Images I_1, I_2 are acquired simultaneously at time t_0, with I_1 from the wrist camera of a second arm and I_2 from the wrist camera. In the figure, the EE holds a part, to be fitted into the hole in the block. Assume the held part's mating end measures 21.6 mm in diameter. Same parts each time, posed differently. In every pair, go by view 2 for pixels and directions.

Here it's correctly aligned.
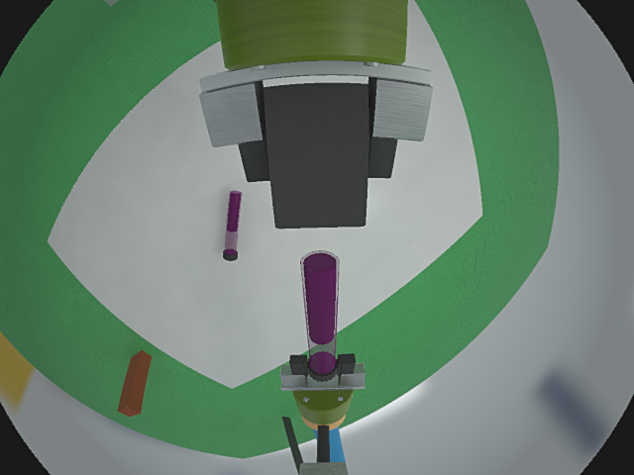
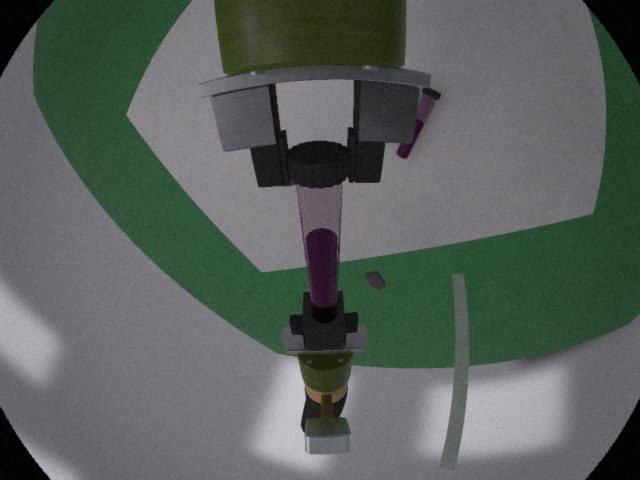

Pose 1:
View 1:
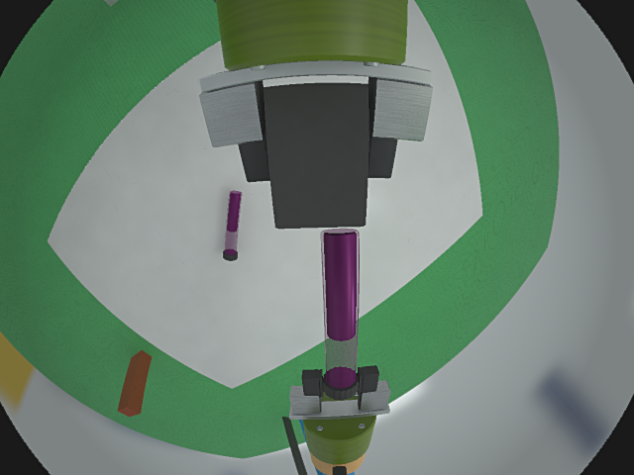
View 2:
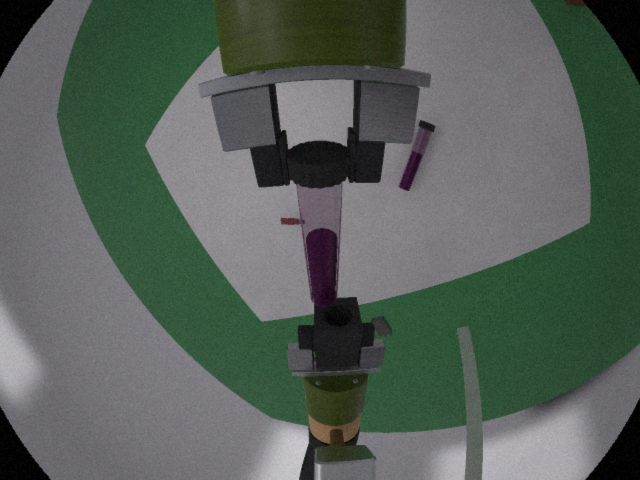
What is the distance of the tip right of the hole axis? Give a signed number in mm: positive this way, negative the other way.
-12.0
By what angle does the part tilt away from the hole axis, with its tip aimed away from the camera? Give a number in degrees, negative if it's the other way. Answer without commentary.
17.6
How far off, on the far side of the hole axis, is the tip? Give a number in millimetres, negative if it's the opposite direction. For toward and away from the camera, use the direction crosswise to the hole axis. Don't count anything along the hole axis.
7.4
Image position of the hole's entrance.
(338, 313)
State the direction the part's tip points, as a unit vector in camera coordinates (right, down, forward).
[0.04, 0.69, 0.72]
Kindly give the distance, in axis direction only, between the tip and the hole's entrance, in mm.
13.1 mm

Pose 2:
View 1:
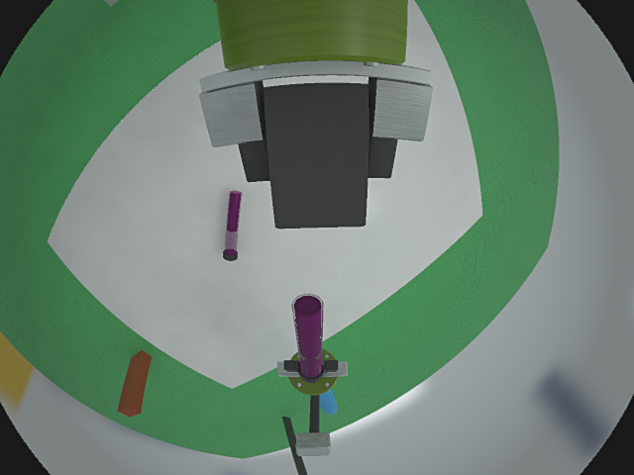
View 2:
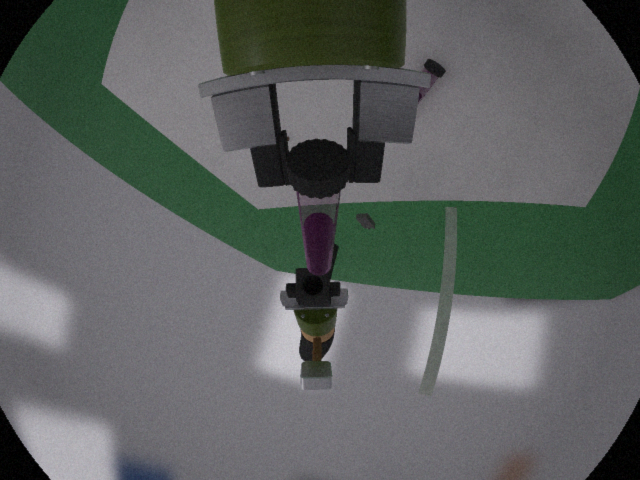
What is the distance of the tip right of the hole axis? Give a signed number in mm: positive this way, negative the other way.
8.8
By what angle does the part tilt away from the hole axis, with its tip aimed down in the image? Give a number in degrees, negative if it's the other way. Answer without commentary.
5.6
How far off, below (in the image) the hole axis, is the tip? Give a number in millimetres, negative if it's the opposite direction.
-6.3
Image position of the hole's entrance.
(312, 284)
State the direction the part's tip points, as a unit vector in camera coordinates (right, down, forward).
[0.01, 0.45, 0.89]
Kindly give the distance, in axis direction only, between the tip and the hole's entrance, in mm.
65.8 mm

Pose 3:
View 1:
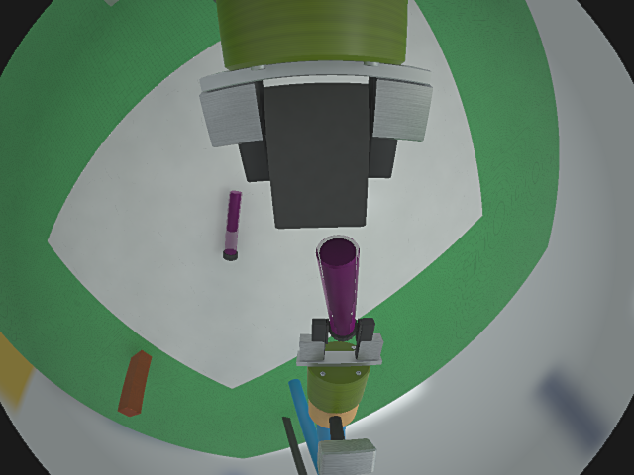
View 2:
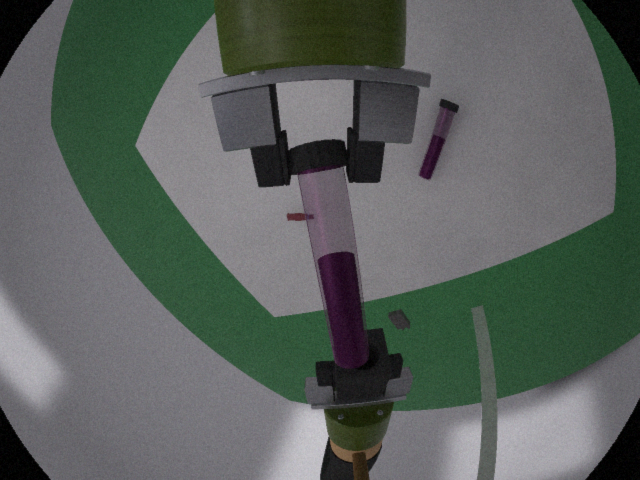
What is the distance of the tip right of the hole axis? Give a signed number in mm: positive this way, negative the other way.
-6.9
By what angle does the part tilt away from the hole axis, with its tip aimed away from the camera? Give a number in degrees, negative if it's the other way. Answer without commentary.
-19.5
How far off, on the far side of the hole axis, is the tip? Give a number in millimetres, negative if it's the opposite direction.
-10.7
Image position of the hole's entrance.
(362, 353)
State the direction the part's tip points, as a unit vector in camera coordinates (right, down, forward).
[0.18, 0.96, 0.23]
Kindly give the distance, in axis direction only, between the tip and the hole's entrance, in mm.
15.3 mm
